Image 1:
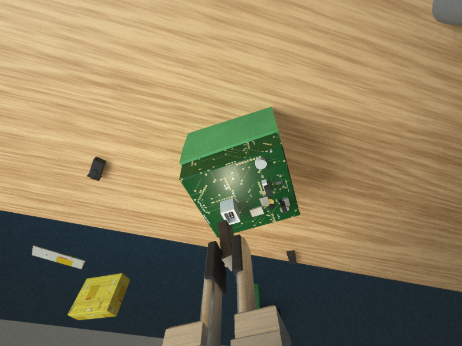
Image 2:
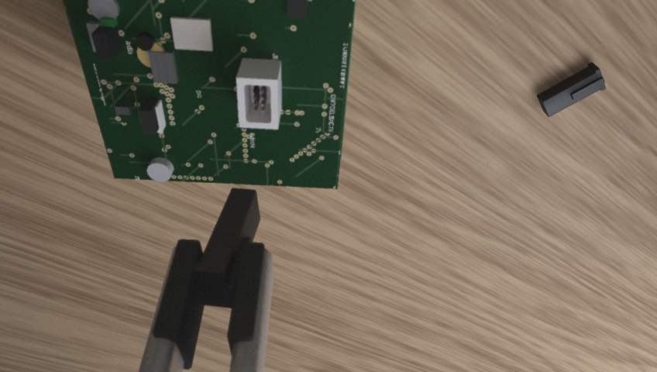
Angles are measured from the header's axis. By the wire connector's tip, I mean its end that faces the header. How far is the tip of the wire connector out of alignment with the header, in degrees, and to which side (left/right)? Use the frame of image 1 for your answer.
6 degrees, left
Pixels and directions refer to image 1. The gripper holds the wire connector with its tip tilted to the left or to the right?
The tip is tilted to the left.
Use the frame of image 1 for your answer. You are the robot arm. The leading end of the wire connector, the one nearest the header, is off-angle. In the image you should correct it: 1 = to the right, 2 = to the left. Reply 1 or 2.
1
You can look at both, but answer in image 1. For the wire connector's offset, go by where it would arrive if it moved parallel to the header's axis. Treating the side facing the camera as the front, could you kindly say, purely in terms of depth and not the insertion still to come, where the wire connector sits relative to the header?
In front of it
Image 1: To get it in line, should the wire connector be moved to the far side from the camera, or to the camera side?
To the far side from the camera, 16 mm.
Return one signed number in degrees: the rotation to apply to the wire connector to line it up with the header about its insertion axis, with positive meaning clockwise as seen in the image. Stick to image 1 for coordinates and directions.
4
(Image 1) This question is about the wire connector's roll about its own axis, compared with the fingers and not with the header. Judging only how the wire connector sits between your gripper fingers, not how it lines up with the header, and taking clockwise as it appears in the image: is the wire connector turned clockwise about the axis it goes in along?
No
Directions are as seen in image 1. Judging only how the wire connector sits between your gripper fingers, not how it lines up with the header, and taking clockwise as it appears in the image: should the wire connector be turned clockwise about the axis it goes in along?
Yes
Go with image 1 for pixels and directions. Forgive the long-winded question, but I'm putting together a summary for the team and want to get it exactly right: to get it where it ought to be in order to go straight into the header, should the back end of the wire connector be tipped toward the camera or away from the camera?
Away
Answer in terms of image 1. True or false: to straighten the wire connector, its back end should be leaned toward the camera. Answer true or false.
false
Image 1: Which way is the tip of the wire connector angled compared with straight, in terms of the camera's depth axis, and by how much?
Away from the camera, 5°
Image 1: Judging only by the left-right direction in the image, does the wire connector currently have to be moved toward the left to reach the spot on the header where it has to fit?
No
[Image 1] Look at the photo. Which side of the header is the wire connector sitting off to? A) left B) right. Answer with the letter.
A
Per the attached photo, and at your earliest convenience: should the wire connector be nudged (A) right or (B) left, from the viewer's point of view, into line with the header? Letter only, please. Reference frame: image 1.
A
